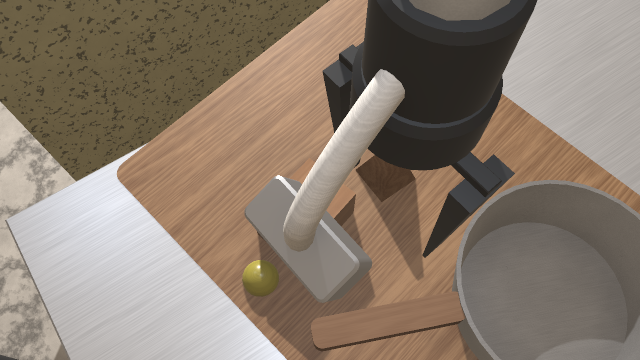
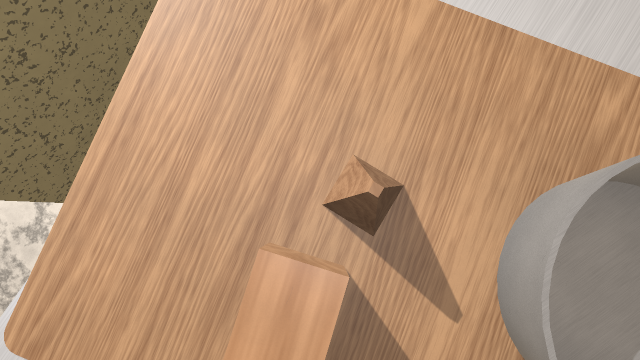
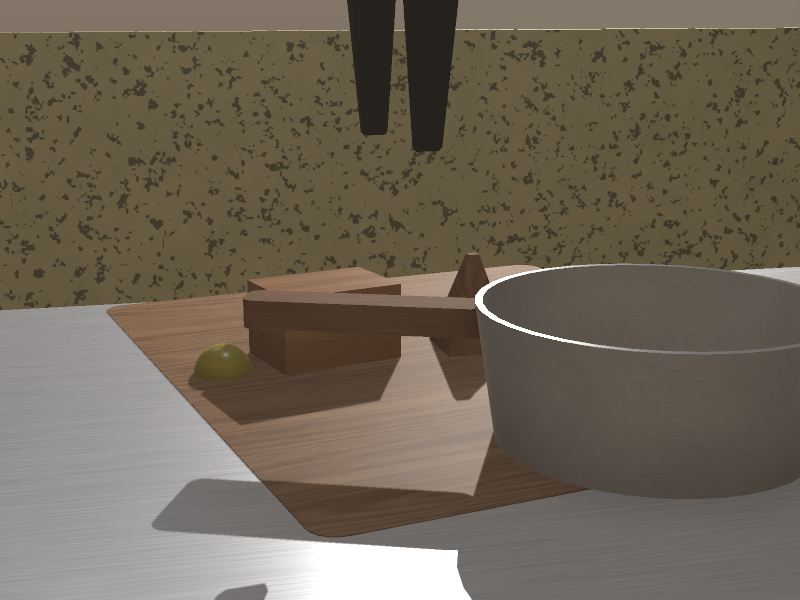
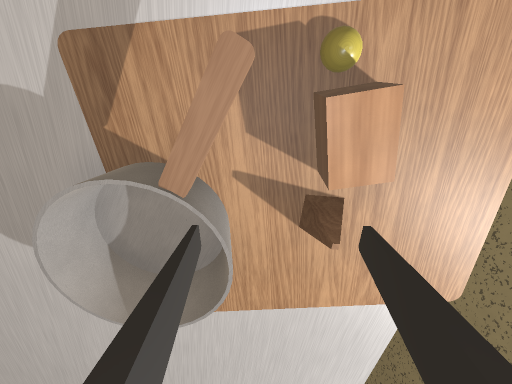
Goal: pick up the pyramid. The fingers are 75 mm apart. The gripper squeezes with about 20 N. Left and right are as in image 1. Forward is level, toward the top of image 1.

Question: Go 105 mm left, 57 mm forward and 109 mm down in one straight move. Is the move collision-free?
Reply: No.
